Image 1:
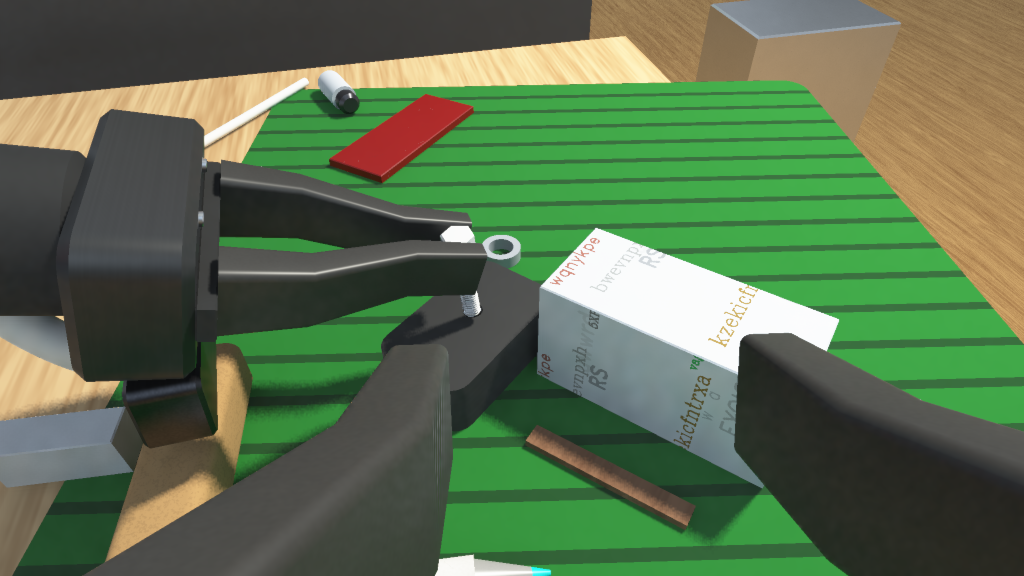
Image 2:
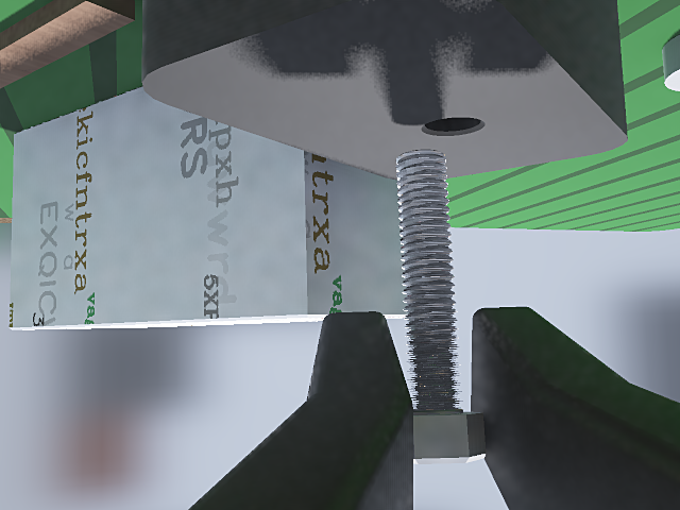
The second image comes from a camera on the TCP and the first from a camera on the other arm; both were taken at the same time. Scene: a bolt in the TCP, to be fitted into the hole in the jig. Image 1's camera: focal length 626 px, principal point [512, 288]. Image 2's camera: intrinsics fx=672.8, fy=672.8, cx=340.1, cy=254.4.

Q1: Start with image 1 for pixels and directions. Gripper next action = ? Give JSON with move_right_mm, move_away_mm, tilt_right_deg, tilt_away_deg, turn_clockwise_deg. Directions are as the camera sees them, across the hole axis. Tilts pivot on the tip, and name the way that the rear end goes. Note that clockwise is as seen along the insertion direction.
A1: {"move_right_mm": 0.1, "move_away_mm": 5.7, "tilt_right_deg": 5, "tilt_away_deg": 1, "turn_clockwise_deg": 0}
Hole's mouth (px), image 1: [472, 310]
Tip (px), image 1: [472, 310]
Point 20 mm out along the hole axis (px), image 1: [469, 278]
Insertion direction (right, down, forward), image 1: [0.01, 0.74, 0.68]
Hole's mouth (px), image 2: [452, 127]
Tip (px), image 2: [420, 157]
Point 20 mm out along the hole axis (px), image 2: [458, 252]
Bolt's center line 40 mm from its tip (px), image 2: [436, 422]
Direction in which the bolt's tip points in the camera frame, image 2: [-0.03, -0.98, 0.20]
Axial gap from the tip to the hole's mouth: 5.2 mm
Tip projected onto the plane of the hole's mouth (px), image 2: [419, 125]
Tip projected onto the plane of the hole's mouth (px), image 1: [472, 318]

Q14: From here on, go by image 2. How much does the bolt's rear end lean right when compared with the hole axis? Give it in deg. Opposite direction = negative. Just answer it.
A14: +1
